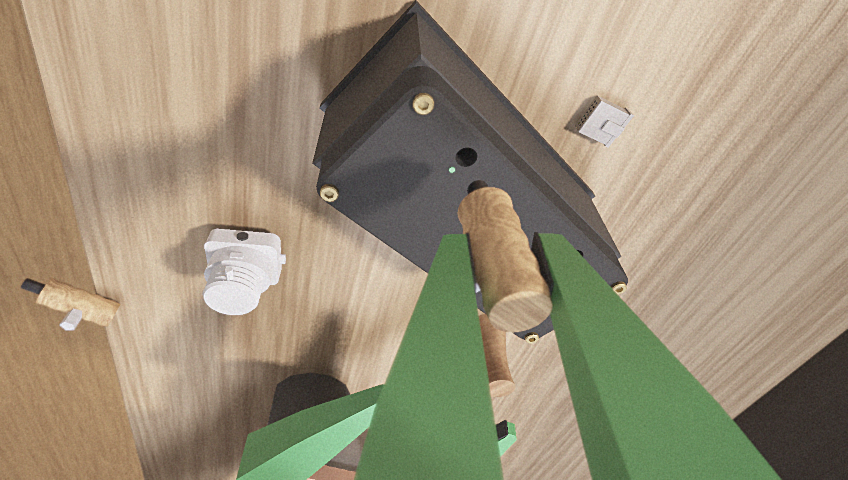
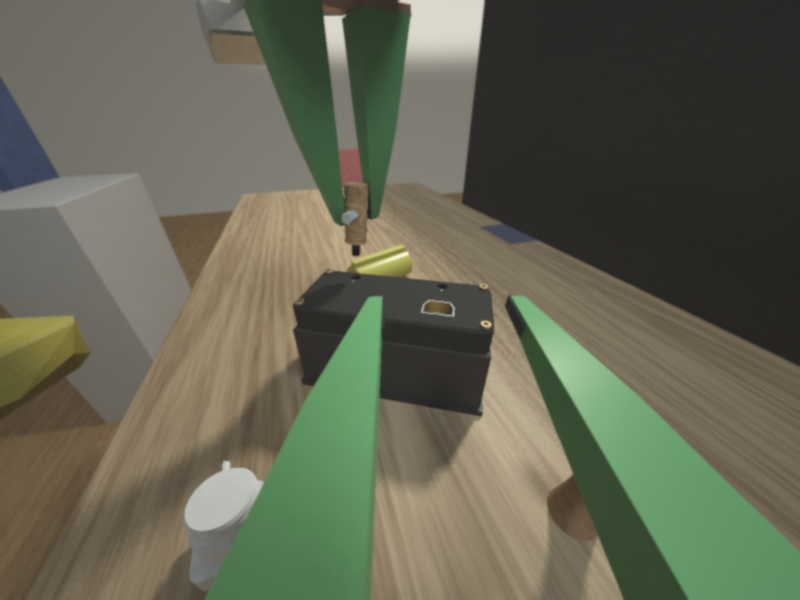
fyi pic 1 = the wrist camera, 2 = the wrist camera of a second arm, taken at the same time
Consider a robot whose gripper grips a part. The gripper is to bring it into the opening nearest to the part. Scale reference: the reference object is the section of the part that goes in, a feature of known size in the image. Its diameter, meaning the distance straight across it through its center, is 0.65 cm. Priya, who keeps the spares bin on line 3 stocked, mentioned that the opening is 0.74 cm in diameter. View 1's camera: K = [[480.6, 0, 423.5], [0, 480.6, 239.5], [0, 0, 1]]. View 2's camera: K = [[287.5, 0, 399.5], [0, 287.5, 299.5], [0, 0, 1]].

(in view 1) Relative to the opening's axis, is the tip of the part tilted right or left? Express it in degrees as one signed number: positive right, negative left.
-4
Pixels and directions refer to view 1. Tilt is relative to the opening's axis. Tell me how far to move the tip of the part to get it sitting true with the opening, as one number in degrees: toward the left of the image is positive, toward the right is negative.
-4°
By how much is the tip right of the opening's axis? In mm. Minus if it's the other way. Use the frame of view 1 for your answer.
1.3
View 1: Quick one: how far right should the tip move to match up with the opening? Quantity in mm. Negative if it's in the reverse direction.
-1.3
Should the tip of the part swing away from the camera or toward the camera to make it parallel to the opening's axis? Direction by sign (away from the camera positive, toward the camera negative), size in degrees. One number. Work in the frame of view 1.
3
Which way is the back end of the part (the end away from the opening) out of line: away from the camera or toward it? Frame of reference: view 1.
Away from the camera
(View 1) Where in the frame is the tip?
[477, 188]
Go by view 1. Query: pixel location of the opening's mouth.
[466, 157]
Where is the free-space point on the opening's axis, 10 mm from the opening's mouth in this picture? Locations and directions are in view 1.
[469, 173]
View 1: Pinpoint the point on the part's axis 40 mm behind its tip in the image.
[511, 285]
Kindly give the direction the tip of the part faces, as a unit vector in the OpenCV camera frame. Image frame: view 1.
[-0.12, -0.67, 0.73]
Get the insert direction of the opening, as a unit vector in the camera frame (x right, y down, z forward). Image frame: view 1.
[-0.04, -0.65, 0.76]
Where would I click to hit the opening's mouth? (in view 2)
[356, 277]
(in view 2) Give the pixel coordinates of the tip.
[355, 254]
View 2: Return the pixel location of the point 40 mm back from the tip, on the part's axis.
[356, 198]
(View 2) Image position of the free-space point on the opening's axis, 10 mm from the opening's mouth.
[355, 265]
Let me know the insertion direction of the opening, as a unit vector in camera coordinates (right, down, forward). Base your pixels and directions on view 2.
[0.00, 0.84, 0.53]
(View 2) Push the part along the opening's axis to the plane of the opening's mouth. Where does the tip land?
[357, 277]
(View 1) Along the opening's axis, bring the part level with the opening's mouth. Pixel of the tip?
[470, 157]
